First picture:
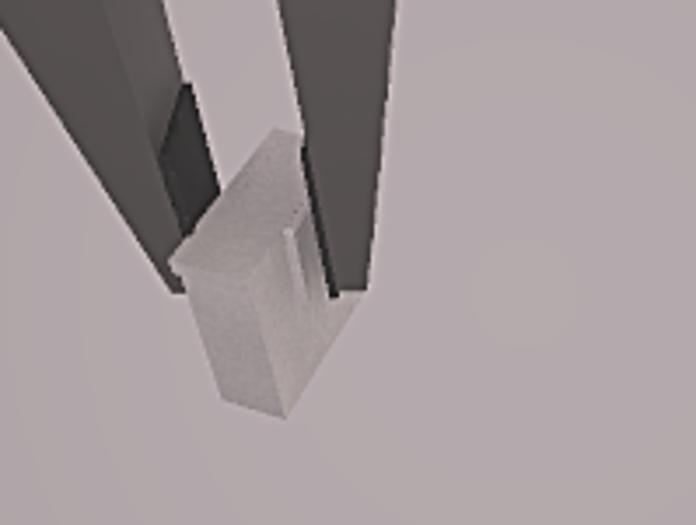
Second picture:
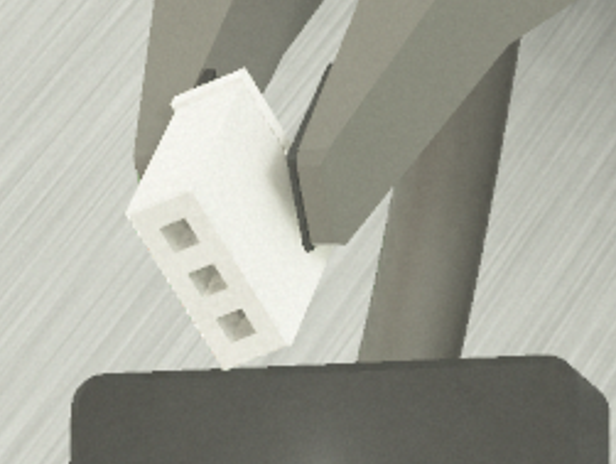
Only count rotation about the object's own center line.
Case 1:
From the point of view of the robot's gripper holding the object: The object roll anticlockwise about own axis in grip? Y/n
No
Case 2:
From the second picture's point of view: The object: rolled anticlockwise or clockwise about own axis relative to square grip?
Anticlockwise
